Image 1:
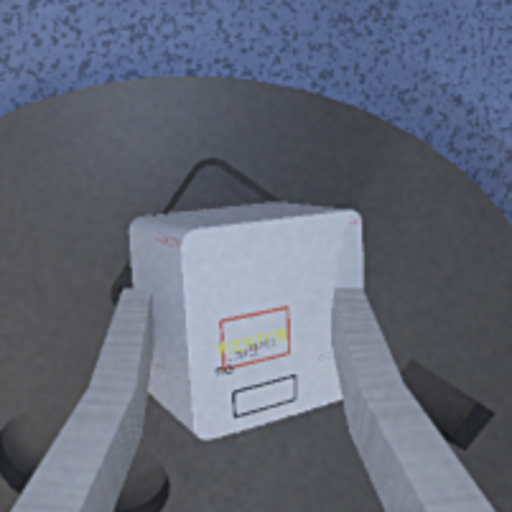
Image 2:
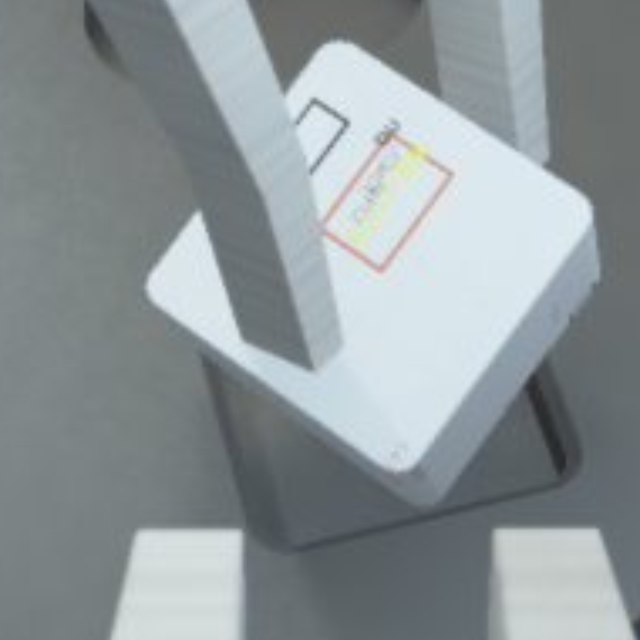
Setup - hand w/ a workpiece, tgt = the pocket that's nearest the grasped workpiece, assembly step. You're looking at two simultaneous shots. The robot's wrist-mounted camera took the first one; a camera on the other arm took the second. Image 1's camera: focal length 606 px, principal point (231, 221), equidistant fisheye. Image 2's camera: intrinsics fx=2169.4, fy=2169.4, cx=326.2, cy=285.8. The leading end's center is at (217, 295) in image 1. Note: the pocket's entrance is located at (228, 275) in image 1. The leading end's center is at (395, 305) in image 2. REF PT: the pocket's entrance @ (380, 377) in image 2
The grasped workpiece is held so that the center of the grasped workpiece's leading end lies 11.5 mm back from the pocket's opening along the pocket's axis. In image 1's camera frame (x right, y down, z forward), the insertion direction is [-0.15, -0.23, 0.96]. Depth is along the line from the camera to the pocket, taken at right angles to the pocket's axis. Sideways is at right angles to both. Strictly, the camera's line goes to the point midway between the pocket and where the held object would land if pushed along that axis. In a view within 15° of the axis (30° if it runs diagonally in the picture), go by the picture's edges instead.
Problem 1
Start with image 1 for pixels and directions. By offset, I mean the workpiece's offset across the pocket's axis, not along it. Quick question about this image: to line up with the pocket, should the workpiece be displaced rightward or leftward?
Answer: It should be displaced rightward.
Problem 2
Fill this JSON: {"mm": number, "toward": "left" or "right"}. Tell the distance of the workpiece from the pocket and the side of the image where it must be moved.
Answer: {"mm": 4.2, "toward": "right"}
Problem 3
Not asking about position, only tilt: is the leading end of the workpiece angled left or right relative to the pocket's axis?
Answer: Left
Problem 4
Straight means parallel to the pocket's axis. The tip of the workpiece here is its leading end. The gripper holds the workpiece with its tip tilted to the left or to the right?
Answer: The tip is tilted to the left.
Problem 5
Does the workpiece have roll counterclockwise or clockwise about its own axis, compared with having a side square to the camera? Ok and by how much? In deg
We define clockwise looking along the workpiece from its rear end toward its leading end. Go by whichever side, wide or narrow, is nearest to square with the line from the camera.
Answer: Counterclockwise, 30 deg
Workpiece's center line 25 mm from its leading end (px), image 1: (276, 320)
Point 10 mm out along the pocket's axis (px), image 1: (234, 288)
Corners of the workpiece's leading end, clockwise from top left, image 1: (127, 217), (286, 200), (291, 358), (143, 394)
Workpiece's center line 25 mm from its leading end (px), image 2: (369, 256)
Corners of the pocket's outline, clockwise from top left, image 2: (196, 289), (481, 223), (575, 469), (268, 545)
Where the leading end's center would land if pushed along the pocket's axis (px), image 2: (395, 353)
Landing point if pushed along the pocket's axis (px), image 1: (211, 279)
